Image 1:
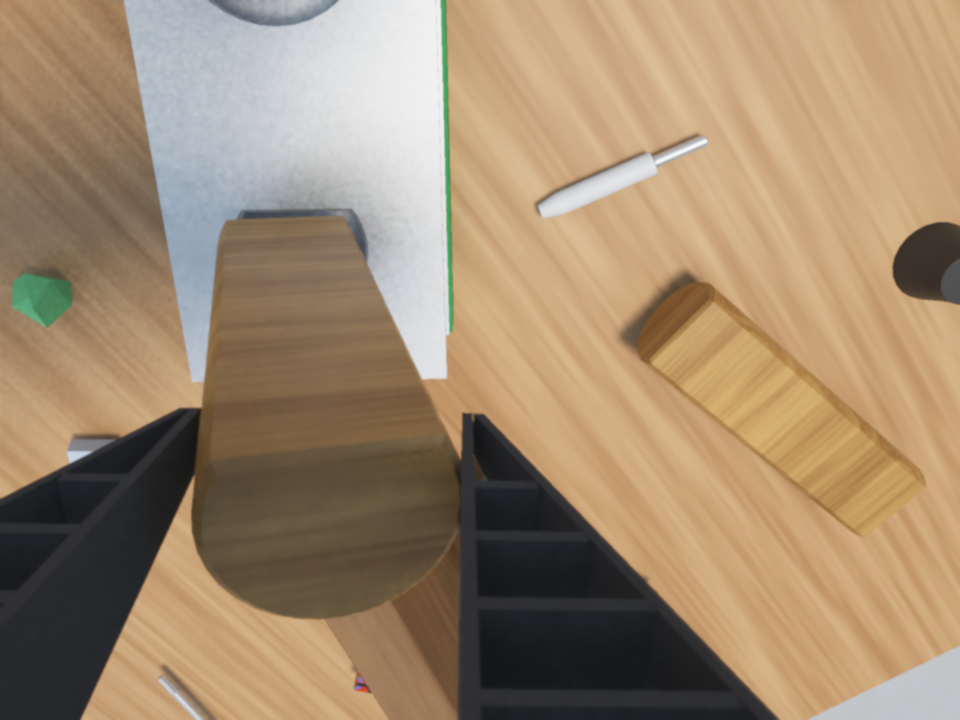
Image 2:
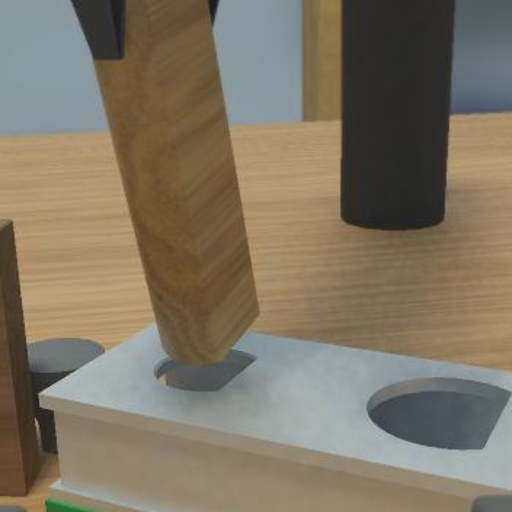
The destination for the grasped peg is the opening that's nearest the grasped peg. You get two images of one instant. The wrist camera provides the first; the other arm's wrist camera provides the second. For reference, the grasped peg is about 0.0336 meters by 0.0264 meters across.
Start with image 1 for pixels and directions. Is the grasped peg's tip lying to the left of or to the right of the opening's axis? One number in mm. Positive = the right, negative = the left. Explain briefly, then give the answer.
Leading end at (288,254), opening at (300,248)
Gap along the axis ≈ 11.1 mm
Pushed straight in, it lands at (297,241)
Its miss has a component of 3.1 px to the left
Scale that way ≈ 3.8 px/mm
Offset = 3.1 / 3.8 = 0.8 mm
Answer: -0.8
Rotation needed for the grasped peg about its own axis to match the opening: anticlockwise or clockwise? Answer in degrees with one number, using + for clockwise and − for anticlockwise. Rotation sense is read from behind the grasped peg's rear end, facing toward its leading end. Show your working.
Across its leading end, its midline runs from (223,257) to (350,251)
Matched to the opening, that would run from (223,259) to (350,248)
So it's rolled about 2° clockwise
Answer: -2
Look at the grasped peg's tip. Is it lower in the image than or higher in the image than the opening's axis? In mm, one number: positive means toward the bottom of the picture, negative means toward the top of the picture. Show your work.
Leading end at (288,254), opening at (300,248)
Gap along the axis ≈ 11.1 mm
Pushed straight in, it lands at (297,241)
Its miss has a component of 6.8 px toward the top of the picture
Scale that way ≈ 3.7 px/mm
Offset = 6.8 / 3.7 = 1.8 mm
Answer: -1.8
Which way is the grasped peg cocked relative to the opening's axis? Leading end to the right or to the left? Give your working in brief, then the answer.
Leading end at (288,254)
50 mm back along its center line: (301,329)
If it were straight, that would be at (232,329)
The difference has a component of 67.3 px to the right
At about 5.24 px/mm, that's 67.3 / 5.24 = 12.8 mm
Its rear end leans asin(12.8 / 50) = 15° that way, so its leading end points to the left
Answer: left
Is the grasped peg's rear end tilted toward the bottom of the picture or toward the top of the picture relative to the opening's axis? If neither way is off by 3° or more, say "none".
none
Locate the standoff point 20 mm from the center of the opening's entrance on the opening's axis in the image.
(284,272)
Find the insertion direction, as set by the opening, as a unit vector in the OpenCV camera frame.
[-0.02, -0.40, 0.91]
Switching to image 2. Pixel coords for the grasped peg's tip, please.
(214,336)
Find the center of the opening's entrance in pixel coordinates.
(209,368)
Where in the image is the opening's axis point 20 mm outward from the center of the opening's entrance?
(207,309)
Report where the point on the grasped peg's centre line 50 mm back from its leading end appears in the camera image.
(185,193)
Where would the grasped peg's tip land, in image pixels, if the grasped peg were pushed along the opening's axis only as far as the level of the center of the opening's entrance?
(215,368)
